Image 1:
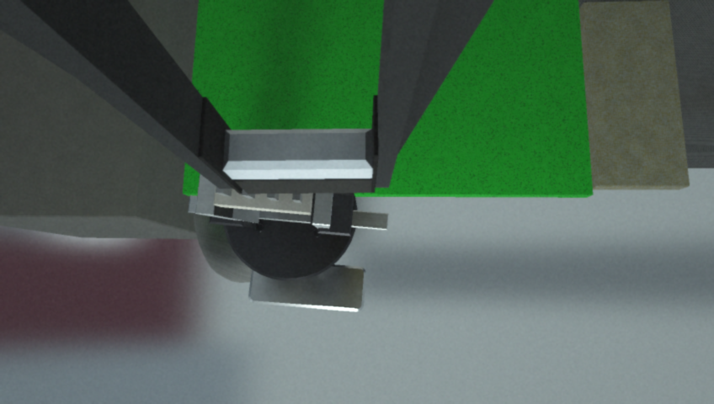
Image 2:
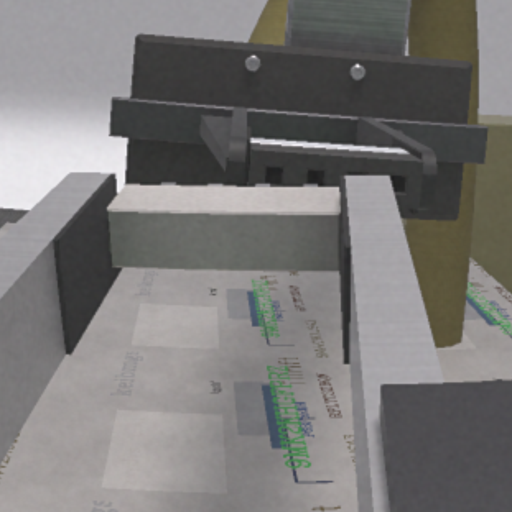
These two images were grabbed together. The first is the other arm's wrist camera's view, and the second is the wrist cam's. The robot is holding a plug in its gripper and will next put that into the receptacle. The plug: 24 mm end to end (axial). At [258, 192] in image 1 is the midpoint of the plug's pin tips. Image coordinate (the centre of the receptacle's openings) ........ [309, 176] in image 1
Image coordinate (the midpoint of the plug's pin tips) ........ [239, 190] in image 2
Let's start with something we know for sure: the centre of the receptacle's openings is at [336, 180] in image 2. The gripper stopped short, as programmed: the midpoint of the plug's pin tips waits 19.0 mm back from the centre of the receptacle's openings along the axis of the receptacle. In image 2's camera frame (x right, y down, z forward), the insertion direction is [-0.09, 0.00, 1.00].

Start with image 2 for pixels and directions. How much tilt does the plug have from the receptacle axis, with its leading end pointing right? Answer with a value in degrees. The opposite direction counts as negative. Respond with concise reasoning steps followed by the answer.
Leading end at [239, 190]
20 mm back along its center line: [226, 231]
If it were straight, that would be at [238, 212]
The difference has a component of 12.6 px left
At about 6.91 px/mm, that's 12.6 / 6.91 = 1.8 mm
Its rear end leans asin(1.8 / 20) = 5° that way, so its leading end points right
Final answer: 5
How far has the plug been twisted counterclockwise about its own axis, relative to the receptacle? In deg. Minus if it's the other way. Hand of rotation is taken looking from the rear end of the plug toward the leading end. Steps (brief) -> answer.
Across its leading end, its midline runs from [162, 189] to [318, 191]
Matched to the receptacle, that would run from [162, 182] to [317, 197]
So it's rolled about 5° counterclockwise
Final answer: 5
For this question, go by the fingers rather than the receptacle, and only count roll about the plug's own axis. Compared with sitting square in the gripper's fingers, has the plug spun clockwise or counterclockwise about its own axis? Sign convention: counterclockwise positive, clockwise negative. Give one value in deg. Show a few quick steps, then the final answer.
Across its leading end, its midline runs from [162, 189] to [318, 191]
Square in the fingers, that would run from [162, 189] to [318, 191]
So it's rolled about 0°
Final answer: 0
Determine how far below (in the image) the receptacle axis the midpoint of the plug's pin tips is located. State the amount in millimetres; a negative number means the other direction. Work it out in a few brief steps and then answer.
Leading end at [239, 190], receptacle at [336, 180]
Gap along the axis ≈ 19.0 mm
Pushed straight in, it lands at [240, 174]
Its miss has a component of 6.7 px up in the image
Scale that way ≈ 5.14 px/mm
Offset = 6.7 / 5.14 = 1.3 mm
Final answer: -1.3
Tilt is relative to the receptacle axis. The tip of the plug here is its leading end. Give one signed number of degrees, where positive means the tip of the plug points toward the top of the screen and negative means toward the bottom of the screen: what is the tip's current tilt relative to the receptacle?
8
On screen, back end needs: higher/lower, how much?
Higher, 8°
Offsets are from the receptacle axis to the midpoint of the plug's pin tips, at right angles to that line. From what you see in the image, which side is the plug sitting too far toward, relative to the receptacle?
The left
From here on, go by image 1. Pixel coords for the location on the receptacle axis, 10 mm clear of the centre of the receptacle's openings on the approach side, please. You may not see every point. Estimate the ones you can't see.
[313, 185]
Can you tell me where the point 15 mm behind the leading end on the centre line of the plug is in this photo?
[264, 196]
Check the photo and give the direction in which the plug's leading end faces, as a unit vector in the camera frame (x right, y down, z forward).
[0.07, -0.07, -1.00]
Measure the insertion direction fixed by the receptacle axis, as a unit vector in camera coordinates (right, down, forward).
[-0.01, -0.22, -0.98]
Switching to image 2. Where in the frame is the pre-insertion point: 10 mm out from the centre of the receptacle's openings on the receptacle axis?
[342, 188]
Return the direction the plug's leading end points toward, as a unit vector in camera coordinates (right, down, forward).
[0.00, -0.14, 0.99]
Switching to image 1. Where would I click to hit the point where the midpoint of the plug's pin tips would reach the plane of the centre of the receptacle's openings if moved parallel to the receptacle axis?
[242, 176]
